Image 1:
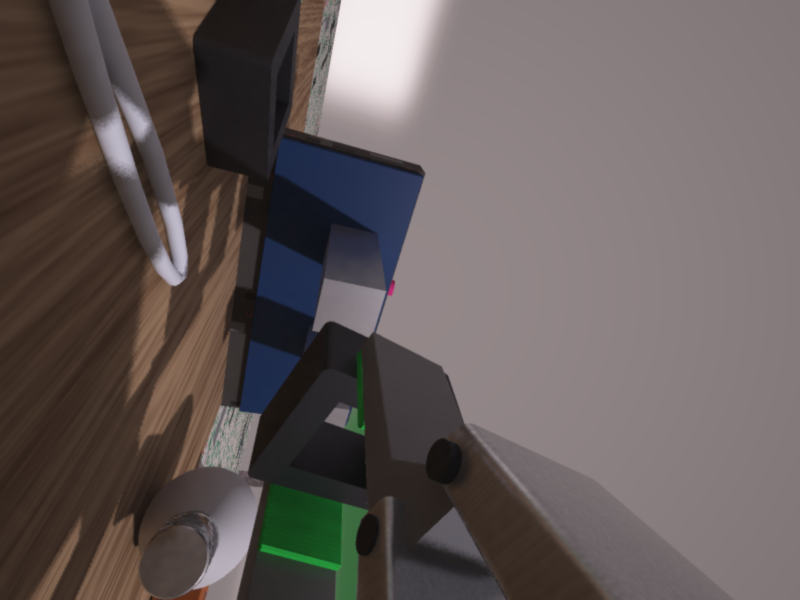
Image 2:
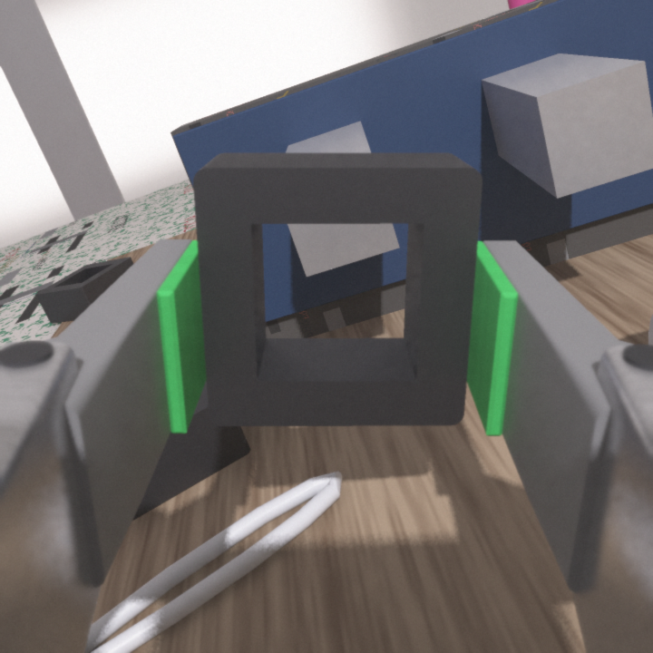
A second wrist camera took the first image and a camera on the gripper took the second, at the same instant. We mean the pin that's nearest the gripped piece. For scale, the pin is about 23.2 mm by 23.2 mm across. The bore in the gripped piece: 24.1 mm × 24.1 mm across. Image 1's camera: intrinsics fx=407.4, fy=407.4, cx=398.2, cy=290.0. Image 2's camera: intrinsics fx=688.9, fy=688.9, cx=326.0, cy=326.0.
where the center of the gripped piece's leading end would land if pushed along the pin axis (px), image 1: (354, 312)
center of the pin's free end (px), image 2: (337, 216)
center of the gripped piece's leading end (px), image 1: (354, 397)
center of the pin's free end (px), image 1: (348, 311)

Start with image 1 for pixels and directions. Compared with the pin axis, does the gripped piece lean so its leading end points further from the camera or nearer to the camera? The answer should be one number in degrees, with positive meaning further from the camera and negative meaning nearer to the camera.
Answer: -2
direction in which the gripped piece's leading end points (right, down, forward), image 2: [-0.01, -0.35, 0.94]

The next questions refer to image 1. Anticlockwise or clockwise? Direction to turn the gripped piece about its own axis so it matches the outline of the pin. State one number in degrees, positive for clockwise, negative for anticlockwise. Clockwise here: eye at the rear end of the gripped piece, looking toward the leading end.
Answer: -18

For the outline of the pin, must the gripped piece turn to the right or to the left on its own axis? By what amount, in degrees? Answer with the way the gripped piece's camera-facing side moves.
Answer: 18° left

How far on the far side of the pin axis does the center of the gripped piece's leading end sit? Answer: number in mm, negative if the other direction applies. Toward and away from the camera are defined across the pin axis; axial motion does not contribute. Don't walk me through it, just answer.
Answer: +0.3
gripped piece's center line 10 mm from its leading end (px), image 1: (355, 425)
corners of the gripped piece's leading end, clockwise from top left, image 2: (211, 152), (459, 152), (444, 377), (224, 378)

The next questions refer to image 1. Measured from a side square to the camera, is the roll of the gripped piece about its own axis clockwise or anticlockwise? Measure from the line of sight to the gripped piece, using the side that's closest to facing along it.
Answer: clockwise
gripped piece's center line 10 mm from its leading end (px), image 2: (336, 289)
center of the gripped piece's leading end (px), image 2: (335, 271)
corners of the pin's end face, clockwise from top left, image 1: (324, 278), (386, 291), (370, 341), (312, 330)
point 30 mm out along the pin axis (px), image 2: (339, 255)
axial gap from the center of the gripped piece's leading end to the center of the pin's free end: 45.9 mm
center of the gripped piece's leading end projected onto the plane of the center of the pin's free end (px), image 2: (334, 208)

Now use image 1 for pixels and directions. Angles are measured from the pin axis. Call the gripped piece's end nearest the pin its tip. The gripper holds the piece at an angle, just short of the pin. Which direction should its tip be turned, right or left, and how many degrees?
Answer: Right, 2 degrees
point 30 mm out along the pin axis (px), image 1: (347, 361)
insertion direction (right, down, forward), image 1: [-0.10, -0.48, 0.87]

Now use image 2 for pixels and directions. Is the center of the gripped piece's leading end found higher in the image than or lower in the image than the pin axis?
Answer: higher

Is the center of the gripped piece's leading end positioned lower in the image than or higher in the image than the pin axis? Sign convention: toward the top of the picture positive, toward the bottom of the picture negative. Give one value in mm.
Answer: +2.0
